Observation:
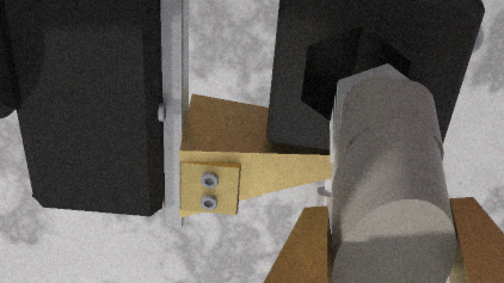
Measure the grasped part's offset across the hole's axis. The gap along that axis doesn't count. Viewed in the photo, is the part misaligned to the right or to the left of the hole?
Right

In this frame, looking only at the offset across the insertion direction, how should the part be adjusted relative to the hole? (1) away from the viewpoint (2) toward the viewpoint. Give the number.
2

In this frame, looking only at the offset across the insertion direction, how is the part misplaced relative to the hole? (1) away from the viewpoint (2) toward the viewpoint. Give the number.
1

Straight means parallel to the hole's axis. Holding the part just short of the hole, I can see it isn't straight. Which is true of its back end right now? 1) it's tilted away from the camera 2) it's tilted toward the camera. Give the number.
1
